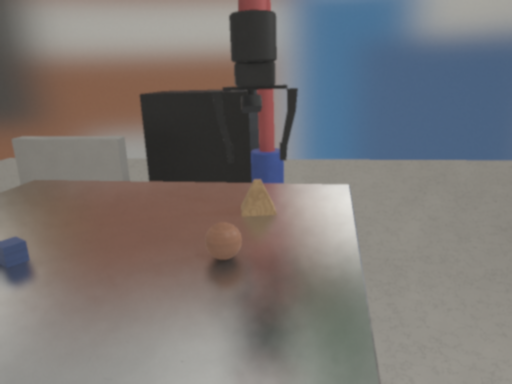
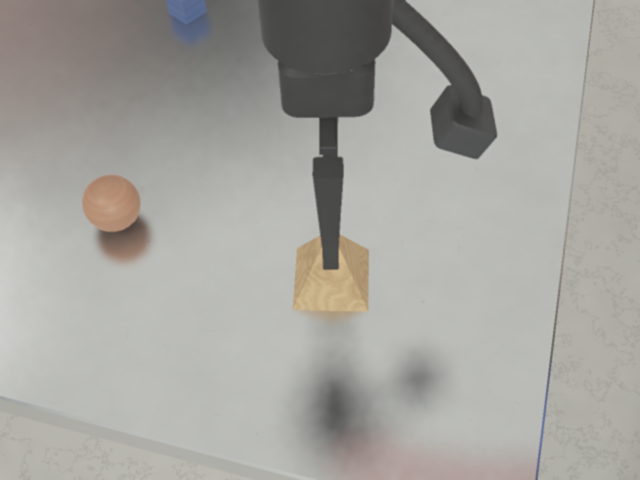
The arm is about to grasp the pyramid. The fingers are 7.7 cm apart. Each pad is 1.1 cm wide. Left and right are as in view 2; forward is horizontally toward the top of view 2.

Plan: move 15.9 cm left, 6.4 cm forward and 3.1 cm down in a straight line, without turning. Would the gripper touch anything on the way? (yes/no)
no
